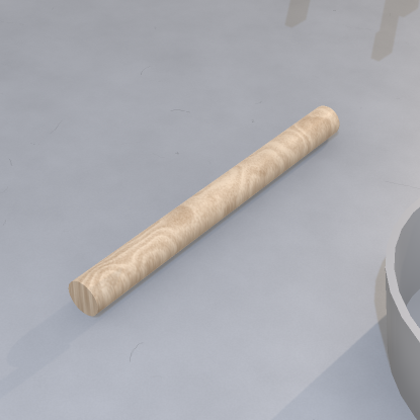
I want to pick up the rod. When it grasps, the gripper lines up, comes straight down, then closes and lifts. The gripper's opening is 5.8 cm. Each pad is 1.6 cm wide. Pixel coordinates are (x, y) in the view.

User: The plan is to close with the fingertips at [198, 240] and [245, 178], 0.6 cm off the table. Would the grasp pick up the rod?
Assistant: No
